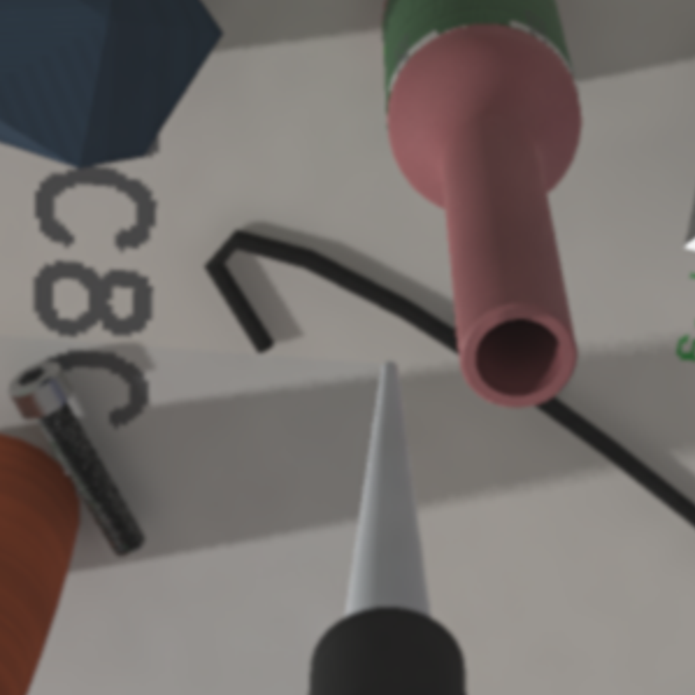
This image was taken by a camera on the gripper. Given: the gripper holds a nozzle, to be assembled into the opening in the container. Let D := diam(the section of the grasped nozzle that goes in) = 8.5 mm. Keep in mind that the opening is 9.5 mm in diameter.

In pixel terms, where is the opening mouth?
(518, 357)
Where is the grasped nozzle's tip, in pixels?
(389, 368)
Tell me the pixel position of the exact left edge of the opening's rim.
(475, 362)
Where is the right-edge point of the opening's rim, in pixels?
(562, 353)
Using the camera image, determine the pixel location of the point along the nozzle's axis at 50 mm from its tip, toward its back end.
(388, 641)
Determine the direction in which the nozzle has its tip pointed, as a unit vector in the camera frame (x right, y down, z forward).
[-0.02, -0.52, 0.85]
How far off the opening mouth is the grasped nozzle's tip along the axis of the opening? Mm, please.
6.5 mm
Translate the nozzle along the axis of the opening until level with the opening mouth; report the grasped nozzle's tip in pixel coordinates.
(388, 339)
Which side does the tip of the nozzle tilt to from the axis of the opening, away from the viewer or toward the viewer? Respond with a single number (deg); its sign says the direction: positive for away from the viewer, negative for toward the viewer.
0.0
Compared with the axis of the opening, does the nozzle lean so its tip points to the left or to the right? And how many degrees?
Right, 1.3°
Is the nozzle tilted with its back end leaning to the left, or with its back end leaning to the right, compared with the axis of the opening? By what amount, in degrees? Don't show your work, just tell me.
Left, 1.3°
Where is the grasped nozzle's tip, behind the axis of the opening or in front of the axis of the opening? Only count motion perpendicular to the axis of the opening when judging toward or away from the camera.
In front
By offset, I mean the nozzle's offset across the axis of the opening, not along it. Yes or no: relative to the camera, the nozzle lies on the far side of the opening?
No
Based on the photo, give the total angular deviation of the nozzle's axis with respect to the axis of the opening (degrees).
1.3°
